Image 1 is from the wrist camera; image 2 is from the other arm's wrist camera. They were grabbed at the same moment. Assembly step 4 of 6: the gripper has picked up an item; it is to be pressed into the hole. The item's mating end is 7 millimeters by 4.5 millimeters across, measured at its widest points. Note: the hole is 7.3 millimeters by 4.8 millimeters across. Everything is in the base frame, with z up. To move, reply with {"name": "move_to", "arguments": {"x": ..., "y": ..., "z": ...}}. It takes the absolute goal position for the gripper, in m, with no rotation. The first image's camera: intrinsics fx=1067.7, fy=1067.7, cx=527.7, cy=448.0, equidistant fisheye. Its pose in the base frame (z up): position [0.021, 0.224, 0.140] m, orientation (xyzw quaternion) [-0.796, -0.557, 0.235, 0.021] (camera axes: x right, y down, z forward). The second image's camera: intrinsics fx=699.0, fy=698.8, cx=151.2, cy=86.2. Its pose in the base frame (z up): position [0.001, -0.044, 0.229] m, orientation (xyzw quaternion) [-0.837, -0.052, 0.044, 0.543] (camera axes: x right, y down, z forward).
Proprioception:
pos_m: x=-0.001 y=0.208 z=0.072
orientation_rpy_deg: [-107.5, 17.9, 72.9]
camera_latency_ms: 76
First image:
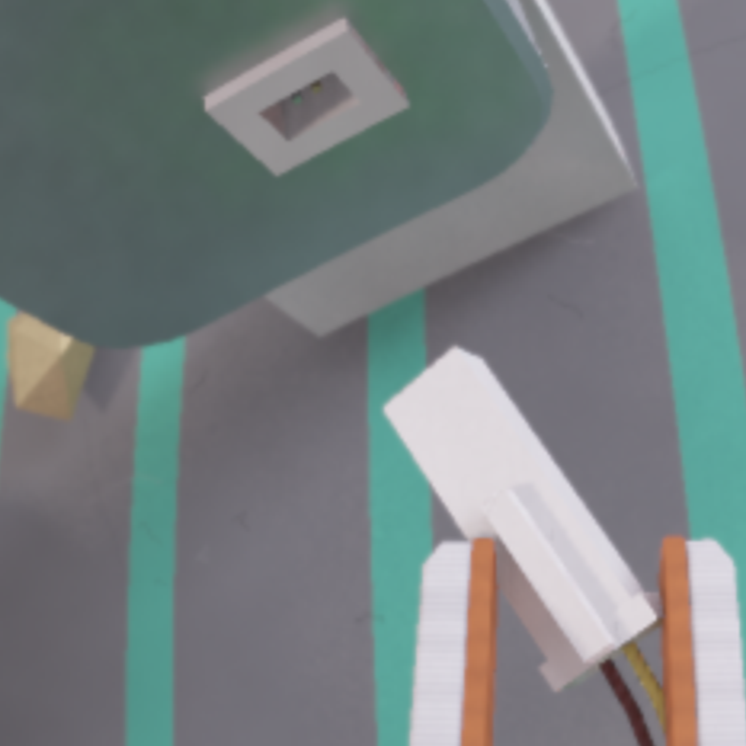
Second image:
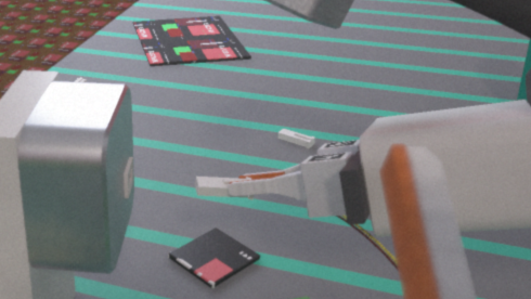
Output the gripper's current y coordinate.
0.208 m
